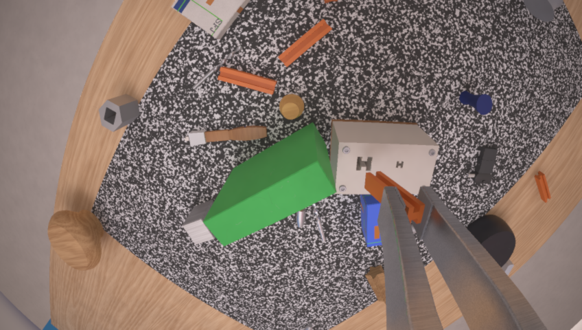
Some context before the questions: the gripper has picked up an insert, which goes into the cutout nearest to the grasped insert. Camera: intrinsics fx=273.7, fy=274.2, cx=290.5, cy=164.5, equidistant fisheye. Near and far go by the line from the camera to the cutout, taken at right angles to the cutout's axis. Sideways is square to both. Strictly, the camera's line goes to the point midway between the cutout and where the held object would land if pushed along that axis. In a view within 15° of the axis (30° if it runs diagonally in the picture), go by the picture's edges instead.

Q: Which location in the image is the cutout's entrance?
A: (364, 163)
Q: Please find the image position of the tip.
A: (372, 179)
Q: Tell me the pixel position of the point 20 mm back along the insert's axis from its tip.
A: (388, 192)
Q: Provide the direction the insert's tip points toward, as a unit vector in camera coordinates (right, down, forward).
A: [-0.22, -0.34, 0.91]
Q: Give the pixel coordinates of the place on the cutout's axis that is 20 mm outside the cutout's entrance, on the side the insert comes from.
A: (369, 177)
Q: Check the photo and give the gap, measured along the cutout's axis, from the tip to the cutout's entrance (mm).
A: 26.5 mm
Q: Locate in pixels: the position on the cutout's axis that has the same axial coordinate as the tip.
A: (371, 182)
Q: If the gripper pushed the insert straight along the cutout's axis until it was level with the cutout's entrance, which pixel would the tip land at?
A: (364, 161)
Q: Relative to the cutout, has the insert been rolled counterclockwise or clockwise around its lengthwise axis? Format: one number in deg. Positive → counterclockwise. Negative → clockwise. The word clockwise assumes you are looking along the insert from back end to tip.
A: 0
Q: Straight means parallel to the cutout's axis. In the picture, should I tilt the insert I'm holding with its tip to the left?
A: No
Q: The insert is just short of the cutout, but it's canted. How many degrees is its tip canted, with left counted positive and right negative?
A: +17°
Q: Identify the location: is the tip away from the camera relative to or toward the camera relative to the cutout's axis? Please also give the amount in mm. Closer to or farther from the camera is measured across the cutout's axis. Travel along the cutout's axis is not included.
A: Toward, 1.9 mm
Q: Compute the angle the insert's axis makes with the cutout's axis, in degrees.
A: 17°
